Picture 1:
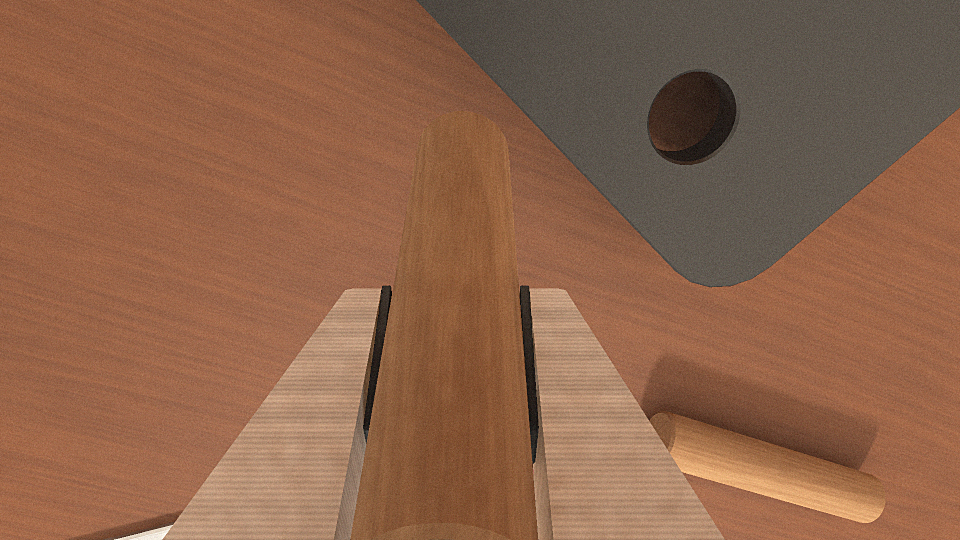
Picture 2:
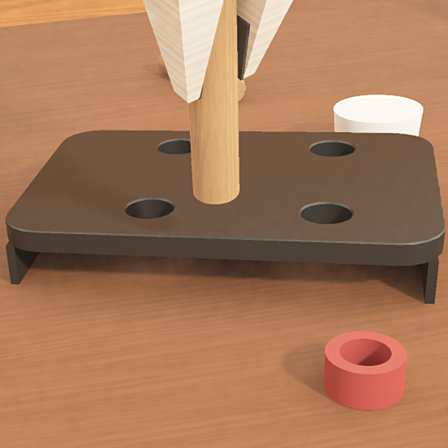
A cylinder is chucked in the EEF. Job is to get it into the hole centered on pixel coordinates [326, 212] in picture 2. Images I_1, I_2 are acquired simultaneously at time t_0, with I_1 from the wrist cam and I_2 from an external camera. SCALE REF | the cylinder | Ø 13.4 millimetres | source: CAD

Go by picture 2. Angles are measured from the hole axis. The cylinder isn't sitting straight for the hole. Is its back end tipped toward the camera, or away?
Toward
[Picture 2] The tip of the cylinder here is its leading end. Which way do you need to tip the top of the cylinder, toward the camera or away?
away
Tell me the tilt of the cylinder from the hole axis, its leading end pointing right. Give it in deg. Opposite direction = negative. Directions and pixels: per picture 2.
0
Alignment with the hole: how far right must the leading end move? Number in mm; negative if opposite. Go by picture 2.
+33.5
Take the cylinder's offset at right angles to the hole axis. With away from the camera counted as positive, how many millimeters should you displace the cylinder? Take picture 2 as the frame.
28.3 mm
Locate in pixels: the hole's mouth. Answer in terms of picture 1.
(693, 118)
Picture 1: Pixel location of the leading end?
(462, 152)
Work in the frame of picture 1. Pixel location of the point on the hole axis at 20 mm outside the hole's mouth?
(745, 148)
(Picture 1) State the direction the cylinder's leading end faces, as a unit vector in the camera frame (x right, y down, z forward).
[0.00, -0.56, 0.83]
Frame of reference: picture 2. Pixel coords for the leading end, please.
(216, 192)
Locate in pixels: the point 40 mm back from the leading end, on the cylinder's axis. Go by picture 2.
(211, 68)
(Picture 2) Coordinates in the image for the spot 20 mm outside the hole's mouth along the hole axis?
(328, 154)
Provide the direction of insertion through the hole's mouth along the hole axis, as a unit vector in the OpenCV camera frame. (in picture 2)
[0.07, 0.87, 0.49]
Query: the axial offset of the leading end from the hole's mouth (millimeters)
19.4 mm
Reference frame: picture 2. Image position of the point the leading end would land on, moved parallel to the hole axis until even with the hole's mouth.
(217, 252)
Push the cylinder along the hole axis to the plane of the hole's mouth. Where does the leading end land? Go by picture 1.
(449, 120)
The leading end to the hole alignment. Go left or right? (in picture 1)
right
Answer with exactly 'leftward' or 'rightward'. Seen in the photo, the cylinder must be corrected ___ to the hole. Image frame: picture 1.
rightward
